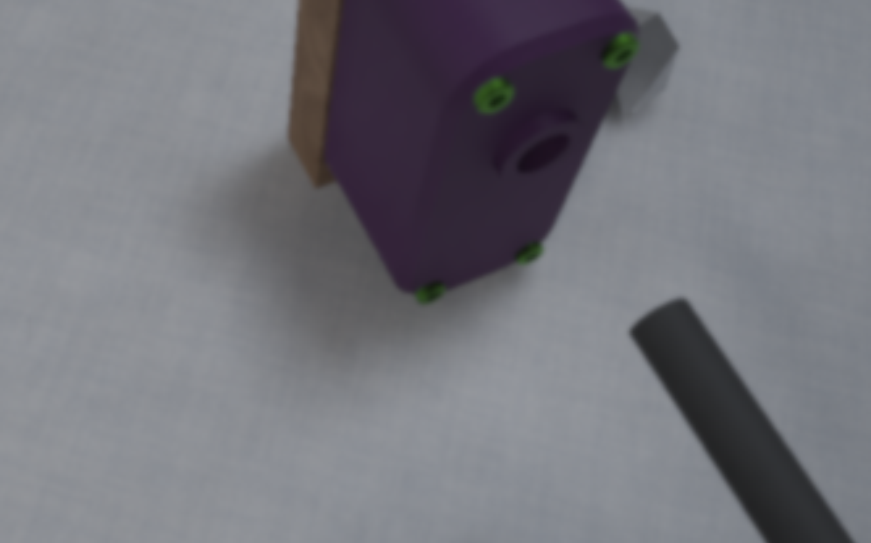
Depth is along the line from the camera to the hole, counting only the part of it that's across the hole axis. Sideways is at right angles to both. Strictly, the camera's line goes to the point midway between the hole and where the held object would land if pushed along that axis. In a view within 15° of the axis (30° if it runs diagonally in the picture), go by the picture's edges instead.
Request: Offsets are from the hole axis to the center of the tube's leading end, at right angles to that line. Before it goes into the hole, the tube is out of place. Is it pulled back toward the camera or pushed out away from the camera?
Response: Pulled back
